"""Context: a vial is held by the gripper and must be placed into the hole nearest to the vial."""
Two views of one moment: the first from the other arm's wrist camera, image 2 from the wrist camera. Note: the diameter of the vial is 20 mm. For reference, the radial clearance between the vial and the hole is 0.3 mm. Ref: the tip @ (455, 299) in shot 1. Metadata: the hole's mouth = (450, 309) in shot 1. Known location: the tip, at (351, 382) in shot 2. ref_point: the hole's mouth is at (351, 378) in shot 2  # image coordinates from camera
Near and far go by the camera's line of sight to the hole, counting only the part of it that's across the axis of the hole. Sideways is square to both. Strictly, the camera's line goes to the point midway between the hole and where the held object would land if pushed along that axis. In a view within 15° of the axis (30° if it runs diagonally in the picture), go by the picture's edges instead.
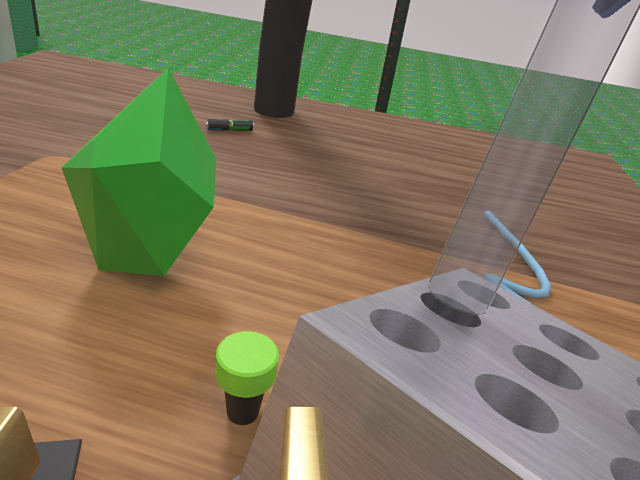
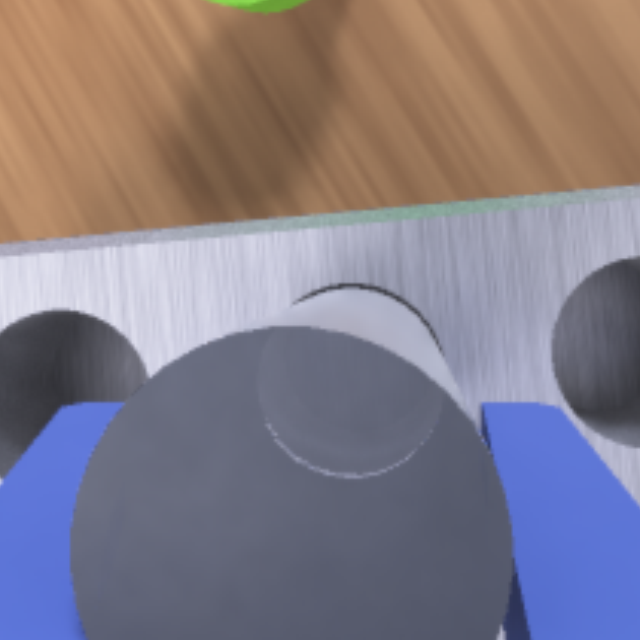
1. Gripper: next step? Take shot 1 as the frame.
It's lined up and straight, so guide it straight in.

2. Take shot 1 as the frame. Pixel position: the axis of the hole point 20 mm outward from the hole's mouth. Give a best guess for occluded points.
(476, 254)

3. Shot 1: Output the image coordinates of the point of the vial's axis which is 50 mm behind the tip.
(526, 151)

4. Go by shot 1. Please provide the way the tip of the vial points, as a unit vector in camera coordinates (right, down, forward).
[-0.33, 0.89, 0.31]

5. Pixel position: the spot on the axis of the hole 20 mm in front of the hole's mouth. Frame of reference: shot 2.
(347, 390)

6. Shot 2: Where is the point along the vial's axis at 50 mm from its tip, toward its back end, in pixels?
(337, 420)

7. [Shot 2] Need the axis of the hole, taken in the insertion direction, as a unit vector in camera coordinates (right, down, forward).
[0.04, 0.11, 0.99]

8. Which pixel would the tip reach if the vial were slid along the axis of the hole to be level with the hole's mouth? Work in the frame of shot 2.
(352, 380)

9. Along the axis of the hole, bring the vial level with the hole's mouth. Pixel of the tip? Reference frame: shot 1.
(451, 309)
